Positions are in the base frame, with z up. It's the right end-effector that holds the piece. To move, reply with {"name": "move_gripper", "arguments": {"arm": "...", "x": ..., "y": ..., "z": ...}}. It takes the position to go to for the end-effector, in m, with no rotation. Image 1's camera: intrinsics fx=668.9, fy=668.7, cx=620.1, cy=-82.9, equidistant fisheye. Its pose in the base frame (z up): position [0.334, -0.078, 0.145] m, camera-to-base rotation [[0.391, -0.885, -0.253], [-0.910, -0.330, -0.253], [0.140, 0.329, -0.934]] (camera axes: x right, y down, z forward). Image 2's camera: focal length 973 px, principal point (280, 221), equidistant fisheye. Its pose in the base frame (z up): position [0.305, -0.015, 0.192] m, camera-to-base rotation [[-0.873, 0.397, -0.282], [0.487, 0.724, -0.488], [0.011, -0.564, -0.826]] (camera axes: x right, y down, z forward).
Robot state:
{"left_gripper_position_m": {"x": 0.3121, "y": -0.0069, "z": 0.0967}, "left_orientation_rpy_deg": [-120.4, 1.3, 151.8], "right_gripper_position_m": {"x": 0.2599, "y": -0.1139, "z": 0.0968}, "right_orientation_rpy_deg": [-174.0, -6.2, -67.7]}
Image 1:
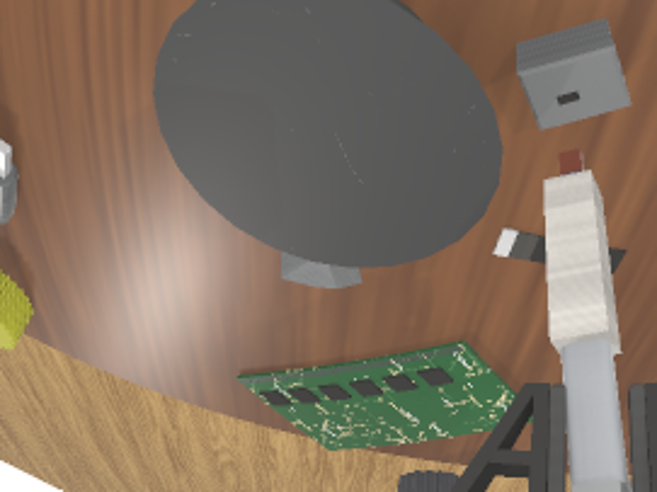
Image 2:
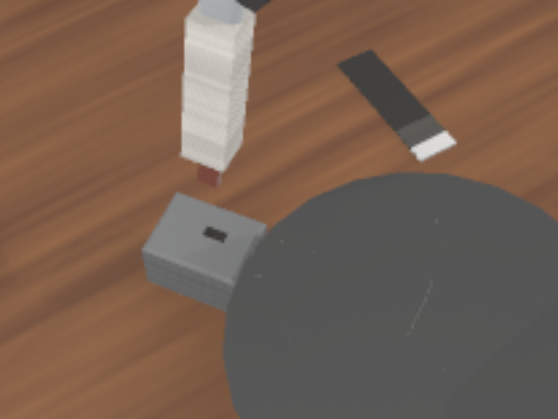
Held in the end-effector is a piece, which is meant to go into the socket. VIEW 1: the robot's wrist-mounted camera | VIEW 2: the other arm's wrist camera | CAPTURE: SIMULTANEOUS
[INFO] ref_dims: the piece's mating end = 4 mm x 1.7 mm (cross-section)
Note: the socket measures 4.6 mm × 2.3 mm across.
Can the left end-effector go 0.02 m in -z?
{"name": "move_gripper", "arguments": {"arm": "left", "x": 0.3121, "y": -0.0069, "z": 0.0767}}
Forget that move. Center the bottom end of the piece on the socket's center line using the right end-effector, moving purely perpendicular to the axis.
{"name": "move_gripper", "arguments": {"arm": "right", "x": 0.2590, "y": -0.1154, "z": 0.0968}}
